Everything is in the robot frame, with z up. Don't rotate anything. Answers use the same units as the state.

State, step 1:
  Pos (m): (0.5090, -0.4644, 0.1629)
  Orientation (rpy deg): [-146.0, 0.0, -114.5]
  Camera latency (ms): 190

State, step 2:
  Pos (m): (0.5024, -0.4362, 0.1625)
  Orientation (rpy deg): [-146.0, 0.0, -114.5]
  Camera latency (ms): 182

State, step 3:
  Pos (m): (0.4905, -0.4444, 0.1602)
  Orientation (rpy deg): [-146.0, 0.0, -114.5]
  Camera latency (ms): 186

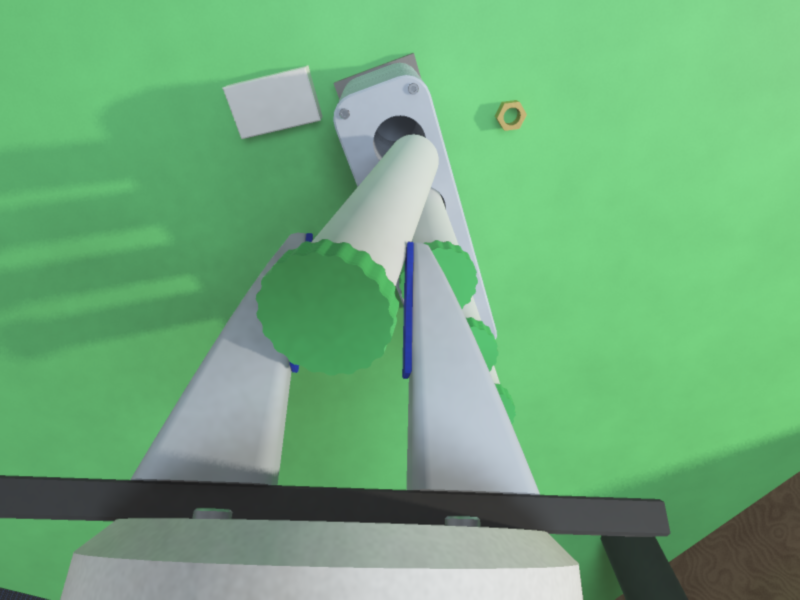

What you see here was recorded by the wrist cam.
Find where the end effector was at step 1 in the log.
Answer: (0.5090, -0.4644, 0.1629)

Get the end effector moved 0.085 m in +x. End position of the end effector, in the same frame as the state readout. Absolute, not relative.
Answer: (0.5755, -0.4444, 0.1602)
